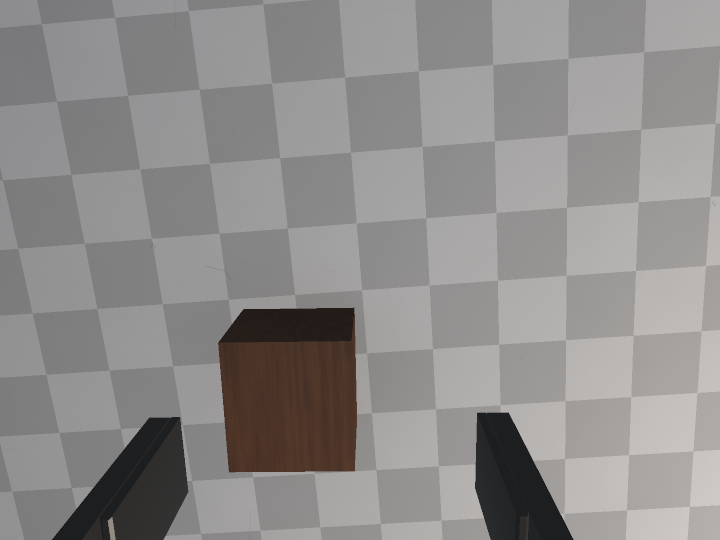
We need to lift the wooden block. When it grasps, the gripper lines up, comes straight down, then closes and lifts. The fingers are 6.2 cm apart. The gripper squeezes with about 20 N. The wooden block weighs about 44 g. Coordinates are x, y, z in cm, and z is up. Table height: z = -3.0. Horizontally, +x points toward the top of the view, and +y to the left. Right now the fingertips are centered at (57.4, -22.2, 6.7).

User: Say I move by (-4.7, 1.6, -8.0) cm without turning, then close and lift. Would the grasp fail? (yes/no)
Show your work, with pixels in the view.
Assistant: Open fingertips: (222, 446) and (387, 444)
Their height above the table: 1.7 cm
Way in: clear.
The fingers overlap it by 1.9 cm from their tips.
Width at the pads: 4.2 cm
Once gripped, the pads press on it head-on.
Weight: about 44 g
Center of mass: (295, 385), 2.2 cm horizontally from the middle of where it's gripped
The pads can hold that.
Answer: no

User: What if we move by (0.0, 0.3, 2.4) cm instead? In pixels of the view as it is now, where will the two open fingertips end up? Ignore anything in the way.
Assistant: (122, 530) and (483, 527)
